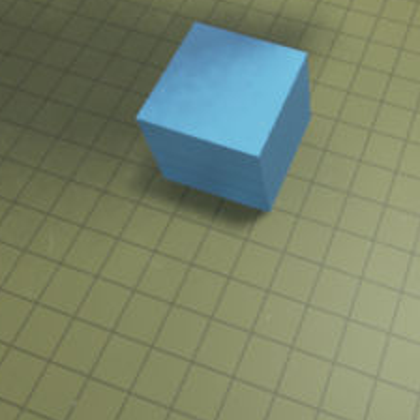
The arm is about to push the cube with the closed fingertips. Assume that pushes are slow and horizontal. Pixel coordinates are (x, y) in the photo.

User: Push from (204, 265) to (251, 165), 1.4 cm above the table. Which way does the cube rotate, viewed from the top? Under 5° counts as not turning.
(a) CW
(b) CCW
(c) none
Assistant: b
